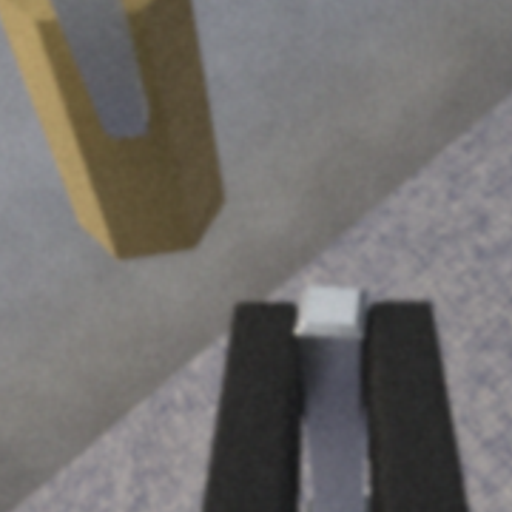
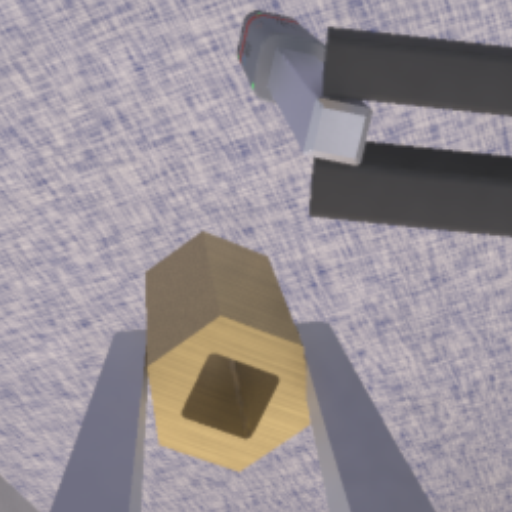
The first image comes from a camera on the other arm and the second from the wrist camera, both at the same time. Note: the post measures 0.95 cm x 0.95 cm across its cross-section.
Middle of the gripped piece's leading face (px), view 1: (153, 213)
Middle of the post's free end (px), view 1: (332, 305)
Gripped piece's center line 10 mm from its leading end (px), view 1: (139, 160)
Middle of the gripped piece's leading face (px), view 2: (210, 296)
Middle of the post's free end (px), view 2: (339, 133)
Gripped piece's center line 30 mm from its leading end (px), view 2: (226, 376)
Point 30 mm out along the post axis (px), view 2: (376, 181)
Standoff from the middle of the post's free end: 2.8 mm
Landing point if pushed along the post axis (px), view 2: (210, 290)
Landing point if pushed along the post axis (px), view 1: (157, 227)

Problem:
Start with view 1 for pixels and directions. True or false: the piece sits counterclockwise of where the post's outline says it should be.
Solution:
False.

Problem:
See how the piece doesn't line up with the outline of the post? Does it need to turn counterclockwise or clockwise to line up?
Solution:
counterclockwise

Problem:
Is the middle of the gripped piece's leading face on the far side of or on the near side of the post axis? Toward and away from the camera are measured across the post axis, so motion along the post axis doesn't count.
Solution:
Far side

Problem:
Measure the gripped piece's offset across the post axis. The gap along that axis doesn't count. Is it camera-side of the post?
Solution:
No.
